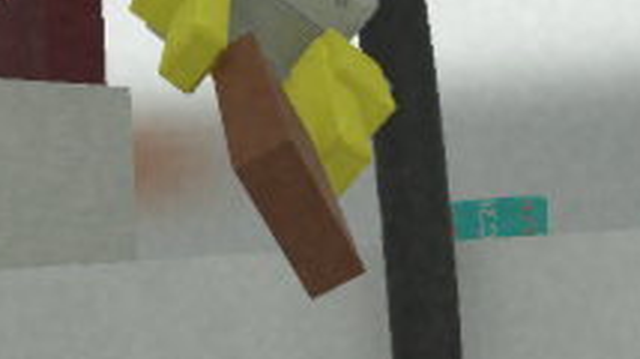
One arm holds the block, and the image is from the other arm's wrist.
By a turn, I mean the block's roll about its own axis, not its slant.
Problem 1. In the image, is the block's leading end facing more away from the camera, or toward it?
toward
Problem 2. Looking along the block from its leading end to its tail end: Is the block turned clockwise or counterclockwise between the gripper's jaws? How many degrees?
clockwise, 23°
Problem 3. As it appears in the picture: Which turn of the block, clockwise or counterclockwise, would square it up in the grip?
counterclockwise
